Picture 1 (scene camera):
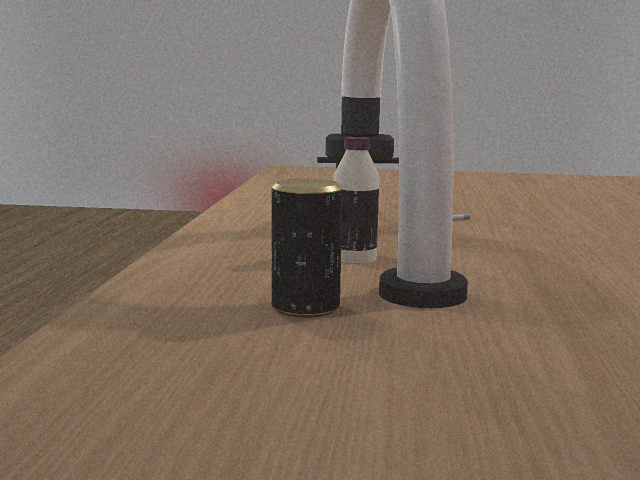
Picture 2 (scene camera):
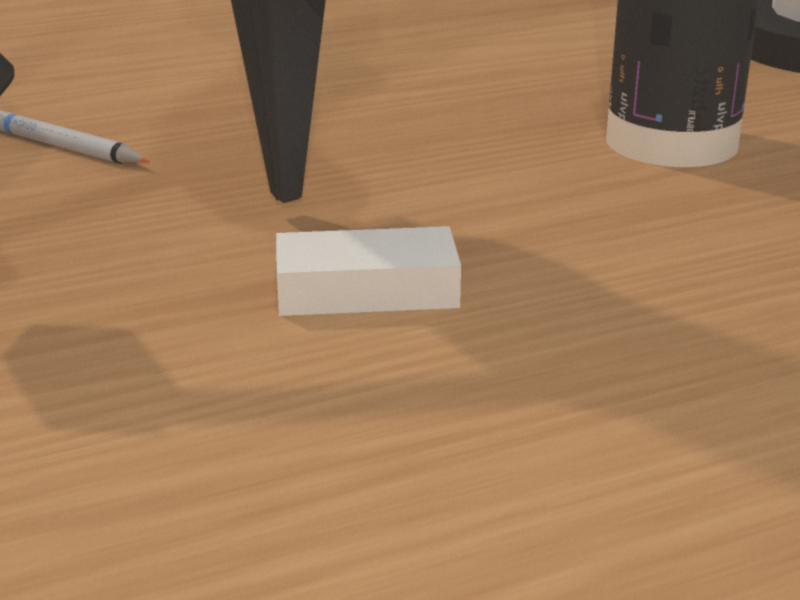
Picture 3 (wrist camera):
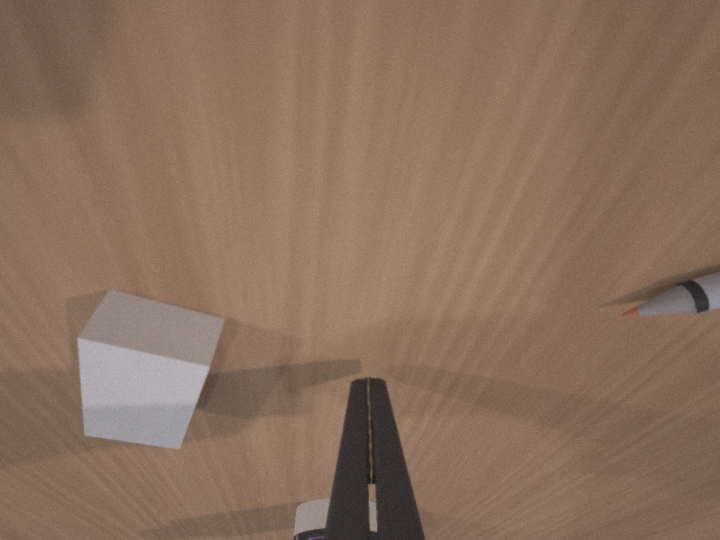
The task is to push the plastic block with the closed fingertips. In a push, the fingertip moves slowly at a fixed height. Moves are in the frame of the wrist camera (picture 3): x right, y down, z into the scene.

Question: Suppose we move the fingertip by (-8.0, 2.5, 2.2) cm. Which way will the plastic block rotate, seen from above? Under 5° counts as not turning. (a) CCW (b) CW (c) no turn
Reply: b

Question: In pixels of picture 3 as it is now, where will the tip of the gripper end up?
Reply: (150, 432)
